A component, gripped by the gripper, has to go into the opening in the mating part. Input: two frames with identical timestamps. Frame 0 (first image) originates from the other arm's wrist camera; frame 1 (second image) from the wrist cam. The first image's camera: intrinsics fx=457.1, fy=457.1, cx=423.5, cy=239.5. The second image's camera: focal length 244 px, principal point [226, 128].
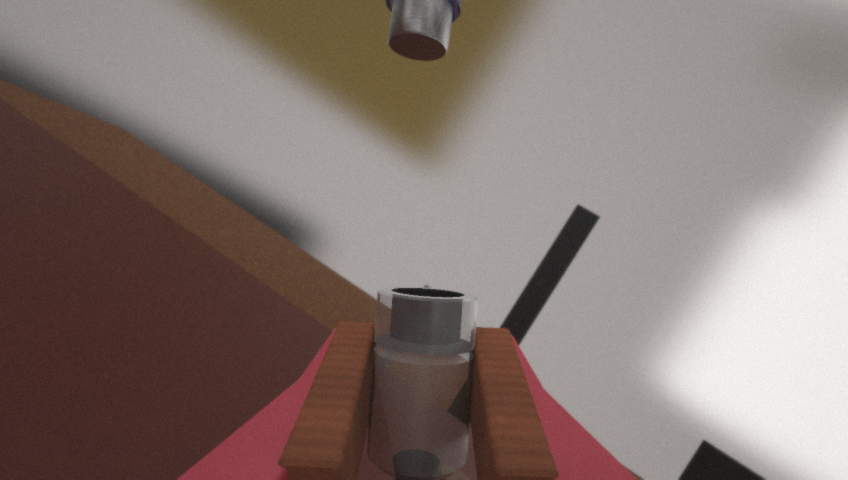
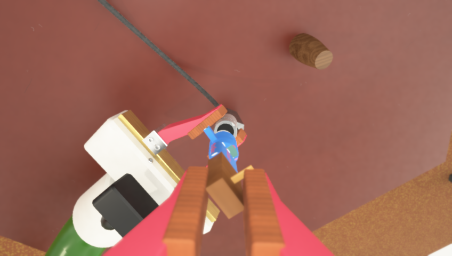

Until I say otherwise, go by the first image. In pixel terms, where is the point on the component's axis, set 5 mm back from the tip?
[421, 21]

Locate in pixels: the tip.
[417, 47]

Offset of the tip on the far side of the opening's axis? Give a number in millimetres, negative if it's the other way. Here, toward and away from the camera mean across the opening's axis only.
5

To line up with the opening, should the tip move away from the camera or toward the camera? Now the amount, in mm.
toward, 5 mm

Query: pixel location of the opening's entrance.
[427, 292]

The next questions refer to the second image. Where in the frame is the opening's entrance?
[225, 131]

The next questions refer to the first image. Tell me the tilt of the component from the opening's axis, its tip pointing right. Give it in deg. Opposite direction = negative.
-4

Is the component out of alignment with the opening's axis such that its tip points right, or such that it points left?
left

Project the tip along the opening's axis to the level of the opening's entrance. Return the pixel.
[400, 287]

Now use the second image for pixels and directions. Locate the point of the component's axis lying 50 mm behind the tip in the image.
[224, 184]

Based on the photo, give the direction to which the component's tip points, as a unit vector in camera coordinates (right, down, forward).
[-0.03, -0.27, 0.96]

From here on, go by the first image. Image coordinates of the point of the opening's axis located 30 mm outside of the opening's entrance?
[439, 118]

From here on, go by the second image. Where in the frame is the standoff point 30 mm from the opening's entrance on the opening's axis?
[223, 144]

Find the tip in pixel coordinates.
[222, 139]

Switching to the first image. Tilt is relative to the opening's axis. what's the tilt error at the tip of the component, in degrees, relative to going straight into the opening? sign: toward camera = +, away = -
+2°

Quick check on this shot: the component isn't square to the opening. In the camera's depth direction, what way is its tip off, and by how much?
Toward the camera, 2°

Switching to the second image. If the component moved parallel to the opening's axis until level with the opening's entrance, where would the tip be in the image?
[226, 122]

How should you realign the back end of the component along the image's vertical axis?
Tilt it up

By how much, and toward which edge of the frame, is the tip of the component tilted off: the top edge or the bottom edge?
2° toward the top edge
